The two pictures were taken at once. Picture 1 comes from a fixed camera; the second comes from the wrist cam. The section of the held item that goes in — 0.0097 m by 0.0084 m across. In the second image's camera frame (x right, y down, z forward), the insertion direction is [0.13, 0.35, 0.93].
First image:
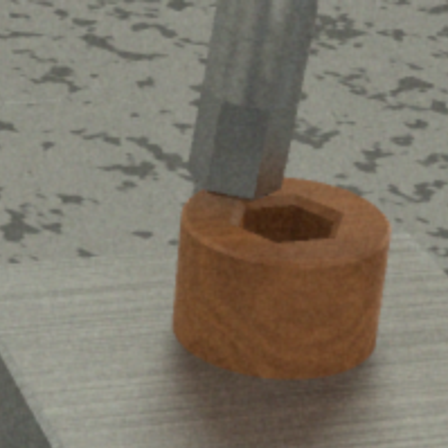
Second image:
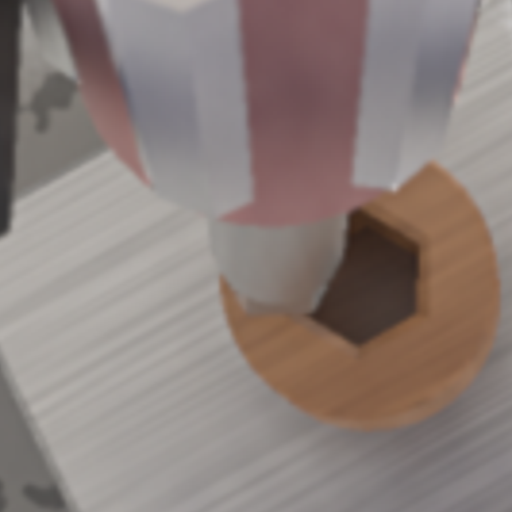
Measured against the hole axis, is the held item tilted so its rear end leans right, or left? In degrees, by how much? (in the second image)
Right, 4.9°
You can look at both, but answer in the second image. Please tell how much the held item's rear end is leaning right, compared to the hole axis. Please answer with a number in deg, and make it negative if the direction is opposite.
4.9
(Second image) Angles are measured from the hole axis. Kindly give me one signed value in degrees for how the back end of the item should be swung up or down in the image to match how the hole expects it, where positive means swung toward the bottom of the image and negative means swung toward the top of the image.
+2.5°
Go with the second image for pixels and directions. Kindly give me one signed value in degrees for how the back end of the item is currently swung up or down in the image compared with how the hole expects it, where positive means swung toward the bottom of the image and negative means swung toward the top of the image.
-2.5°
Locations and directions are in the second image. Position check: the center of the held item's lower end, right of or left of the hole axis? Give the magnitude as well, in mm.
Left, 5.9 mm
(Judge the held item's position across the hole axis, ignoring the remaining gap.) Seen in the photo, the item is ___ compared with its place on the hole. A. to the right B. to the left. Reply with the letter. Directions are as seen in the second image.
B
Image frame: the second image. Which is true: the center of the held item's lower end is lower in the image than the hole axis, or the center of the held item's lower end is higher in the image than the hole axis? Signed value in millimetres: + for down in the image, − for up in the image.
-1.1
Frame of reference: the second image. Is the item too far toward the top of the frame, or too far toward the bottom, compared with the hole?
Too far toward the top
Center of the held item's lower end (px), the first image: (232, 185)
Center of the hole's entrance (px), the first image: (286, 217)
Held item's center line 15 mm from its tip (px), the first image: (260, 41)
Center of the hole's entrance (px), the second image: (357, 275)
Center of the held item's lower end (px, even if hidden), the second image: (277, 258)
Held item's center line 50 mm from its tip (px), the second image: (272, 118)
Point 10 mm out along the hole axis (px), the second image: (348, 259)
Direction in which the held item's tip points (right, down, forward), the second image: [0.04, 0.39, 0.92]
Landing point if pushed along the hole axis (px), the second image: (280, 262)
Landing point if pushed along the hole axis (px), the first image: (230, 206)
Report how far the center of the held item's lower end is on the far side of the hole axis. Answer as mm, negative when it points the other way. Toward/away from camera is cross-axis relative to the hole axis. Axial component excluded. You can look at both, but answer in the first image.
1.6
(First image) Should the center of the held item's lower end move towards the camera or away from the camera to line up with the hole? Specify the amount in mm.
Towards, 1.6 mm
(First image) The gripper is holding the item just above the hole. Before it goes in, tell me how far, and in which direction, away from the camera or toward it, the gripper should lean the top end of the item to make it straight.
2.0 degrees, toward the camera
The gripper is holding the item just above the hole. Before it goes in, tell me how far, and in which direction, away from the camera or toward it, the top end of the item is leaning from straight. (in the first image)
2.0 degrees, away from the camera
